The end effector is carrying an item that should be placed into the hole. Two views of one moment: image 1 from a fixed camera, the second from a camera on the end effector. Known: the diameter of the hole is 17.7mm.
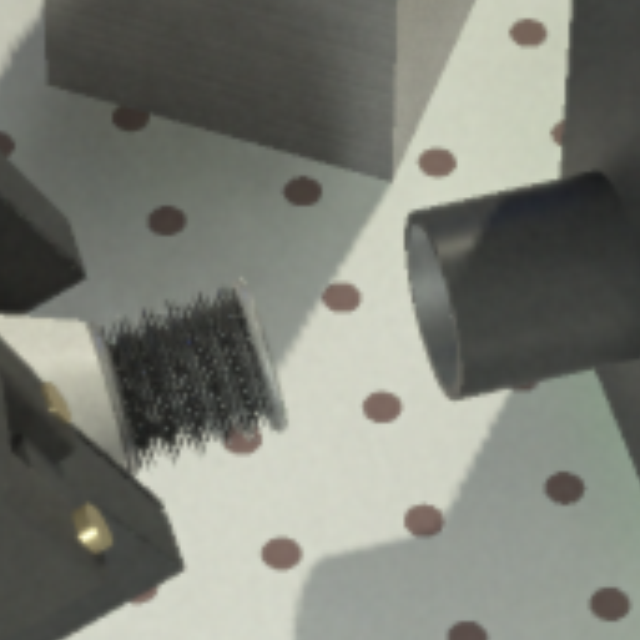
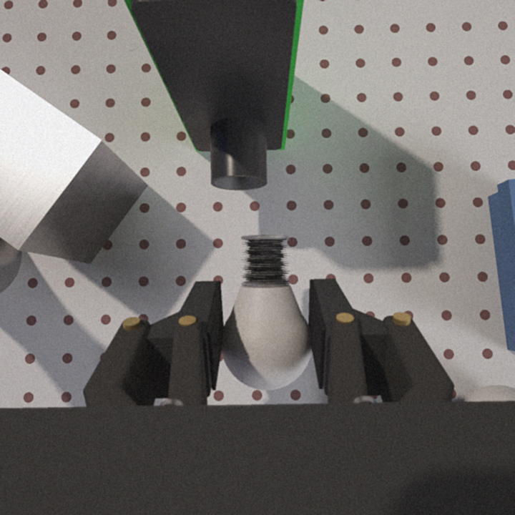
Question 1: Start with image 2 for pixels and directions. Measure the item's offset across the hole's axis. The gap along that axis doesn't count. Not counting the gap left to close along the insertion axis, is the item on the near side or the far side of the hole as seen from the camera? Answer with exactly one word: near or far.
near

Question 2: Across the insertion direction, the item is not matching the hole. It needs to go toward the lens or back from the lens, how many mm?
Back from the lens, 10.8 mm.

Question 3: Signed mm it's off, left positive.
-8.9 mm

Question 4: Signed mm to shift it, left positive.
8.9 mm

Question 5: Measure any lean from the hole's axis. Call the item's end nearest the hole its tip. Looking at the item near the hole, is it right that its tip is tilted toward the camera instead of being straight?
Yes
